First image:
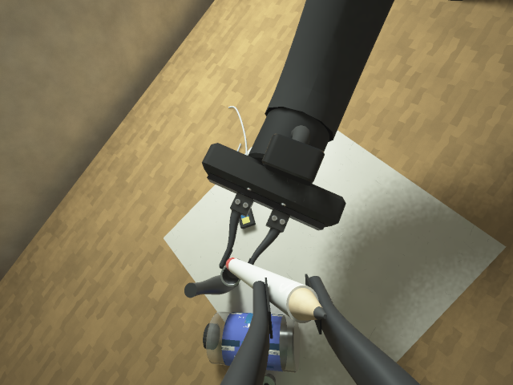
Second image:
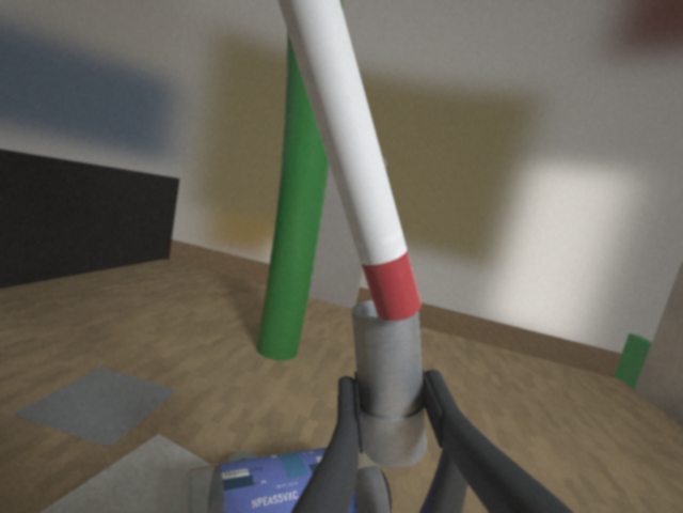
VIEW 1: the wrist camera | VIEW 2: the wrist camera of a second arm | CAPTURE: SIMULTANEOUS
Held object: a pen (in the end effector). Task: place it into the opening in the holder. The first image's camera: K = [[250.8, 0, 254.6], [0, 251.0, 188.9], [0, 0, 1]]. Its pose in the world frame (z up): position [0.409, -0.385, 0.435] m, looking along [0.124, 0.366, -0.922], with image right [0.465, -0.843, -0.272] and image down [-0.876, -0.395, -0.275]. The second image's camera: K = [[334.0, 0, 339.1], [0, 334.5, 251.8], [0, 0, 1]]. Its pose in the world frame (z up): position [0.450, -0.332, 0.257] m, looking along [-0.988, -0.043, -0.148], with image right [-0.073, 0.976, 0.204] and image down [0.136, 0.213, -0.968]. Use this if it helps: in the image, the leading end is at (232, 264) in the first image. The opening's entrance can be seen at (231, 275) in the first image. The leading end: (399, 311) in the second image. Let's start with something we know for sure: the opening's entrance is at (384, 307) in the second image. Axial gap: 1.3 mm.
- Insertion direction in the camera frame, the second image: [0.09, 0.99, 0.13]
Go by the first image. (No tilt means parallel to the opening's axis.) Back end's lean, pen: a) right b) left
a
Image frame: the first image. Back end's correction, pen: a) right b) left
b
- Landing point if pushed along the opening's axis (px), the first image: (232, 264)
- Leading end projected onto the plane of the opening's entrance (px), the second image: (400, 316)
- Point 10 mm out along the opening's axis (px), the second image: (381, 270)
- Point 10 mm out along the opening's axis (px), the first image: (229, 277)
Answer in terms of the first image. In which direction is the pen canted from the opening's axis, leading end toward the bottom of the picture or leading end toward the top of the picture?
Down
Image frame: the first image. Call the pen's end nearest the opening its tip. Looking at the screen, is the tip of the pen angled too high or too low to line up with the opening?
Too low
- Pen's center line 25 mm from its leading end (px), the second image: (370, 212)
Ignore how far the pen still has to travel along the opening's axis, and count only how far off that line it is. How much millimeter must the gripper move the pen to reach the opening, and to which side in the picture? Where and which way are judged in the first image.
1.0 mm to the left
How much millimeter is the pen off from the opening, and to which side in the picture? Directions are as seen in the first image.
1.0 mm to the right
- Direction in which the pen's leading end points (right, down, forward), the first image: [-0.25, 0.19, 0.95]
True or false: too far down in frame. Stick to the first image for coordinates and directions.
False
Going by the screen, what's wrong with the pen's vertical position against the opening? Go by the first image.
It's high
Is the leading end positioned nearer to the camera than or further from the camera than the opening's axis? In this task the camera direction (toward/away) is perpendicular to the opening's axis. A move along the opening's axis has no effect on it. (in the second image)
Nearer
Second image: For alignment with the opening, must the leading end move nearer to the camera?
No
